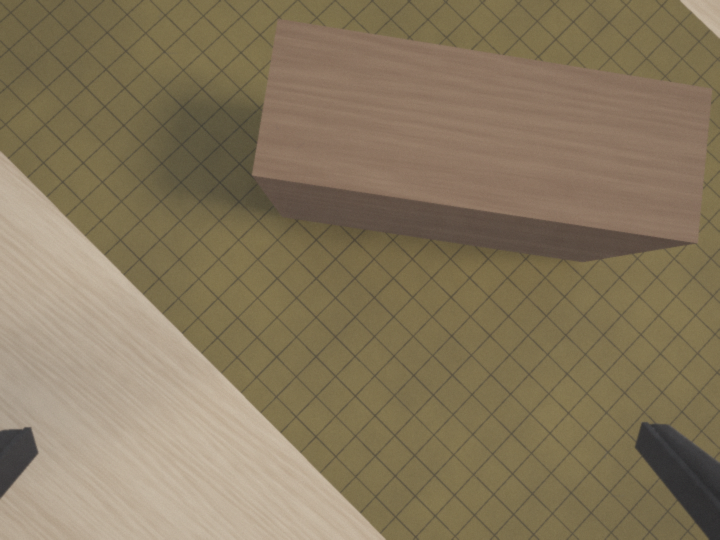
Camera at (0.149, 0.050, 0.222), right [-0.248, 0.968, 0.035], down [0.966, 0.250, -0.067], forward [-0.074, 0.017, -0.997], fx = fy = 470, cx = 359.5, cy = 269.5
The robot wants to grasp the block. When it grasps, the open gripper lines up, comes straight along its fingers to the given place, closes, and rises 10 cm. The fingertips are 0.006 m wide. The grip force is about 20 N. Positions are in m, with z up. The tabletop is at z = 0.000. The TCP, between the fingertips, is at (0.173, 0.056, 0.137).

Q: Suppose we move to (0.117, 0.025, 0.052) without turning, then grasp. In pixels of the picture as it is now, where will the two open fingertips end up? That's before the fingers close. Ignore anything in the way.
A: (151, 196) and (444, 199)

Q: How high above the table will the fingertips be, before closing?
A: 0.052 m

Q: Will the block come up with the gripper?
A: No.

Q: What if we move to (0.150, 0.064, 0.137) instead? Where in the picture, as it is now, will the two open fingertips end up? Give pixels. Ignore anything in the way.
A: (120, 323) and (705, 323)
